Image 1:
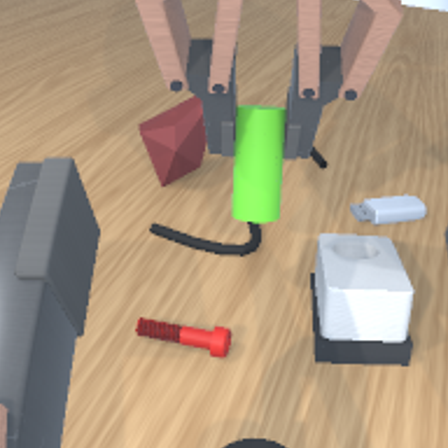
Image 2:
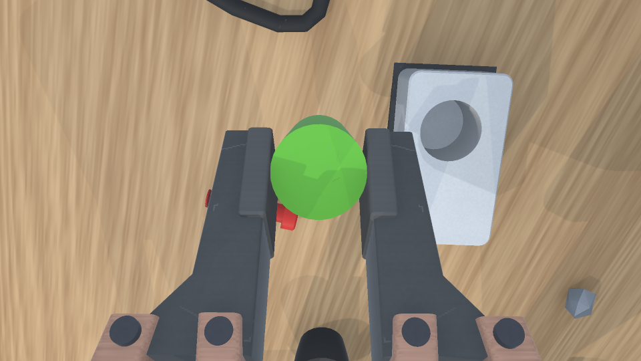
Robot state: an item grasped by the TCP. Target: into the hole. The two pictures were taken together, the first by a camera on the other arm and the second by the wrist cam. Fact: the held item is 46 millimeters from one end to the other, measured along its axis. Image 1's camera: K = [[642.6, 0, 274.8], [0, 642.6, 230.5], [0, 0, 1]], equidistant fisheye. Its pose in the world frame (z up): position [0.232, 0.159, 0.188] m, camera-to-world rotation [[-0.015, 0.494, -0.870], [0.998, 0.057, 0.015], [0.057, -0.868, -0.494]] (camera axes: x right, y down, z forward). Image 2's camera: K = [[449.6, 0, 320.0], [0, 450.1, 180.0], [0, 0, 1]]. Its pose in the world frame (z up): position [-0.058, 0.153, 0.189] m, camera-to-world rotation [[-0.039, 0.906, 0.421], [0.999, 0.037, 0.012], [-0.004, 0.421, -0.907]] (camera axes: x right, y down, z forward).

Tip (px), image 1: (255, 216)
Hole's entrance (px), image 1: (355, 249)
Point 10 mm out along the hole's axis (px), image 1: (358, 228)
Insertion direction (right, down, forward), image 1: [-0.06, 0.94, 0.35]
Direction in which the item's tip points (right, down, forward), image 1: [-0.06, 0.96, 0.26]
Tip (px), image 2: (318, 148)
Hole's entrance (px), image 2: (450, 131)
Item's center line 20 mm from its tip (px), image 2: (318, 156)
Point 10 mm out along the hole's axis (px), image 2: (459, 136)
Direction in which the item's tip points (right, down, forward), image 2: [0.00, -0.18, 0.98]
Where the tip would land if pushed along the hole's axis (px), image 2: (319, 139)
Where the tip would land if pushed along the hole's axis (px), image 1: (254, 248)
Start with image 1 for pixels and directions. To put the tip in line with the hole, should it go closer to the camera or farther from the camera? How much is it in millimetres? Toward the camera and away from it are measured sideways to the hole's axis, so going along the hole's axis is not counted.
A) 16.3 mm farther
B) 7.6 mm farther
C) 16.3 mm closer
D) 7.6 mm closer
B
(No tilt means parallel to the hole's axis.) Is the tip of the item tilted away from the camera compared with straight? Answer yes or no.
no
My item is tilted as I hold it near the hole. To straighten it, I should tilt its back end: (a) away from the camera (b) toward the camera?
b
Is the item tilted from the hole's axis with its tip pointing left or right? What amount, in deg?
1° right
